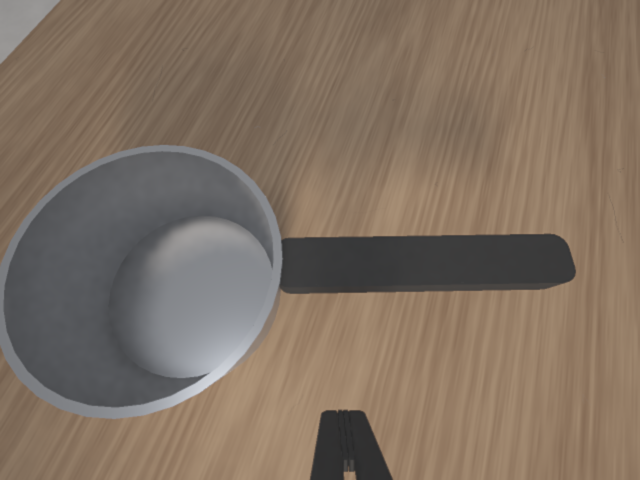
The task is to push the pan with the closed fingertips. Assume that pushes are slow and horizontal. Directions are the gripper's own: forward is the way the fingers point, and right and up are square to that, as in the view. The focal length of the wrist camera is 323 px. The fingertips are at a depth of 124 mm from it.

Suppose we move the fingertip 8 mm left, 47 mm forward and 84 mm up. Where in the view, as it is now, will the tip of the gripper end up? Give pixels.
(319, 192)

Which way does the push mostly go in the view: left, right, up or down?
up

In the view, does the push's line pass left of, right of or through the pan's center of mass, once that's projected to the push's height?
Right of it

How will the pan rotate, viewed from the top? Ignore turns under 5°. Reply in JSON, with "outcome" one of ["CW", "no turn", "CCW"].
{"outcome": "CCW"}

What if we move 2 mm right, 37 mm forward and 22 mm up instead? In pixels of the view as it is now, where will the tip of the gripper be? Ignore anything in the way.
(341, 321)

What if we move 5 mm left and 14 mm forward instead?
(328, 392)

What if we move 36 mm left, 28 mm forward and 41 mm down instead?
(263, 451)
